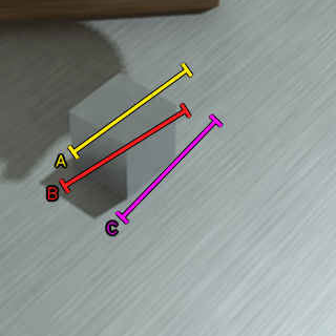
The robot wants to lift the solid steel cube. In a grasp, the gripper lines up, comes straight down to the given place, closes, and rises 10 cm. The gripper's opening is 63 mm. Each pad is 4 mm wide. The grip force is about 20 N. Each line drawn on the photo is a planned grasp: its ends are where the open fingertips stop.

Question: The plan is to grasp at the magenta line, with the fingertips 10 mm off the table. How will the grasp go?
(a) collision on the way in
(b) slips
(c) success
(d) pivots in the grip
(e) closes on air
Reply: e
